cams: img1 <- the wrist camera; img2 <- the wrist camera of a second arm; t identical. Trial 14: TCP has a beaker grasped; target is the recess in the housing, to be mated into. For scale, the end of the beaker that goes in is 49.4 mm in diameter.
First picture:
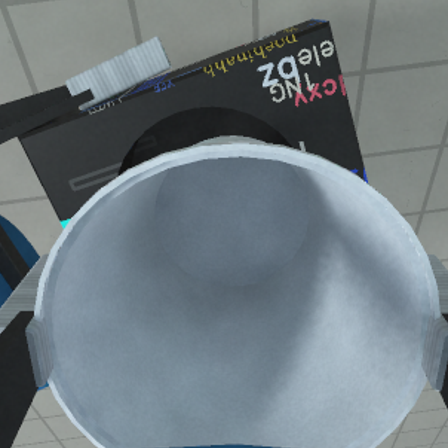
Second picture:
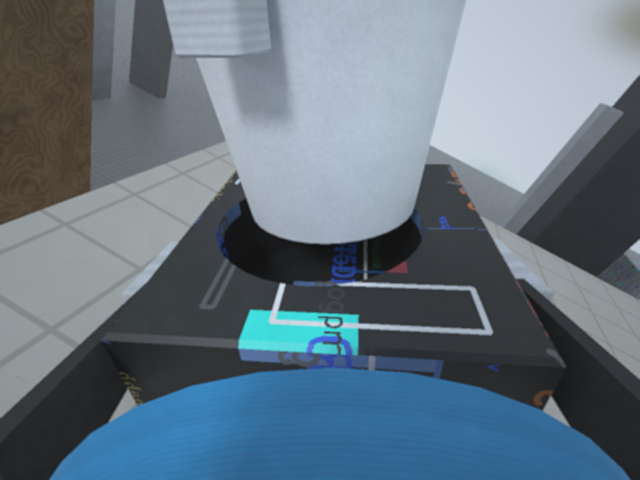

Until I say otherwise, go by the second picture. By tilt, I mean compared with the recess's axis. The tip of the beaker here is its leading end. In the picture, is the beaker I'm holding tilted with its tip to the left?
No

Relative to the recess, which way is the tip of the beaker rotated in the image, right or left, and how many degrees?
Right, 1.5 degrees

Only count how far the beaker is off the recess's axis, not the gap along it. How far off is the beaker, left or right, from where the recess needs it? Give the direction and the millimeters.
4 mm right

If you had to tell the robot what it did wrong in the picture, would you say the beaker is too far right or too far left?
I'd say it's too far right.

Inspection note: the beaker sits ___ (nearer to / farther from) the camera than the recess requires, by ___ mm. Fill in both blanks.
Farther from, 5 mm

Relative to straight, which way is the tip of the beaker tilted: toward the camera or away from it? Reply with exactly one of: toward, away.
toward

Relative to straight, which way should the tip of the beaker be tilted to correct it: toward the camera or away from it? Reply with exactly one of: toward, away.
away

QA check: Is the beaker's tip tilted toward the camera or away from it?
The tip is tilted 1.9° toward the camera.
